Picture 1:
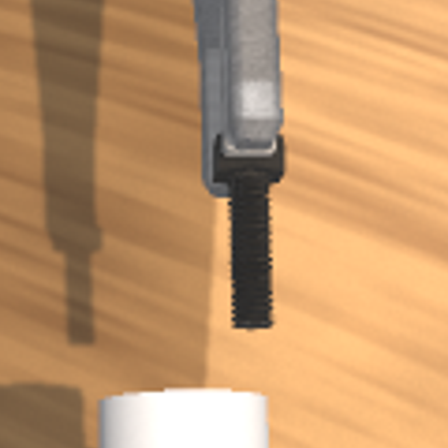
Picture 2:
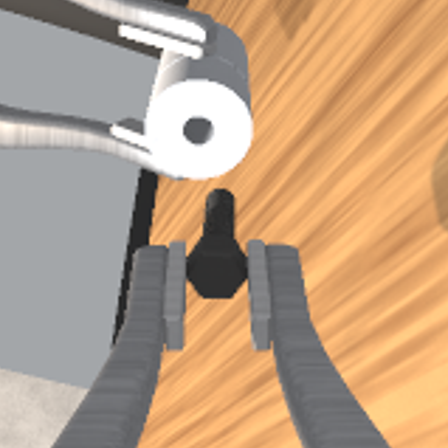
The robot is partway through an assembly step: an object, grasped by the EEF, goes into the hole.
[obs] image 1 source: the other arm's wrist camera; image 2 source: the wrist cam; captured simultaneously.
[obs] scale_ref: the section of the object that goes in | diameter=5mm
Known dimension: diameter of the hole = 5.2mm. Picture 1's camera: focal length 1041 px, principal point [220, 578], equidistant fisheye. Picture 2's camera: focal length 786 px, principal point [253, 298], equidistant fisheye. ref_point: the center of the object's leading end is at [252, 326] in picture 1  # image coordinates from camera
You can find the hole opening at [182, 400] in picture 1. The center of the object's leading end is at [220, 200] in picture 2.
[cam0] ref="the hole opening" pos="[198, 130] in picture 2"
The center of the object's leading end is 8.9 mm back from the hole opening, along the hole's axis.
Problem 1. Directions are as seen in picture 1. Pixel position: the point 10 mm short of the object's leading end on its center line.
[250, 241]

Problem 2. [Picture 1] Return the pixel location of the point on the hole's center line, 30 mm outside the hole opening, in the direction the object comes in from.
[176, 138]

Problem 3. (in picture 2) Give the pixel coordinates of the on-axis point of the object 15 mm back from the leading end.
[217, 248]

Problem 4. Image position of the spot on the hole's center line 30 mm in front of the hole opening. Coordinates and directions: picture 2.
[191, 216]

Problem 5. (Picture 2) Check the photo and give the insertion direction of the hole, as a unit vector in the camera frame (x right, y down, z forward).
[-0.03, -0.57, 0.82]

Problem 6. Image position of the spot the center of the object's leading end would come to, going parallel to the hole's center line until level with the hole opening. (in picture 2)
[221, 176]

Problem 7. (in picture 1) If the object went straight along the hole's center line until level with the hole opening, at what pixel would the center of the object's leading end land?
[255, 403]

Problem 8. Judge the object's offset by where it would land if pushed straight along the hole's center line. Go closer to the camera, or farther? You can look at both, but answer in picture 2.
Closer.
